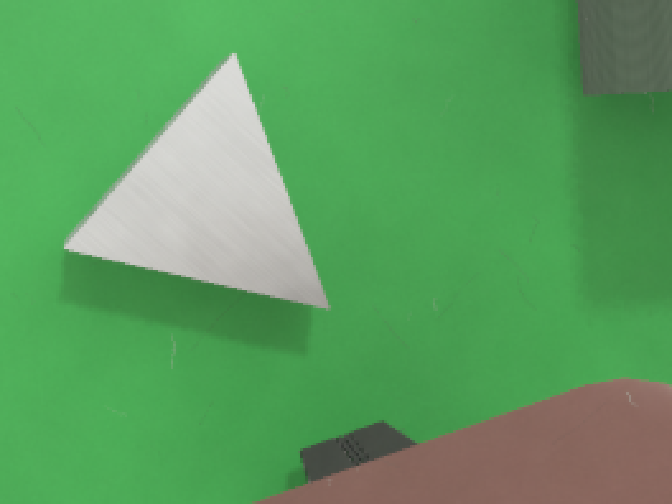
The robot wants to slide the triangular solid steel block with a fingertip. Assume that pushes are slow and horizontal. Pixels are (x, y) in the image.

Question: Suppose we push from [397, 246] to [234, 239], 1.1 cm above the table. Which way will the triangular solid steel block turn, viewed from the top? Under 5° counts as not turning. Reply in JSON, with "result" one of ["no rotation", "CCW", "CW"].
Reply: {"result": "CW"}
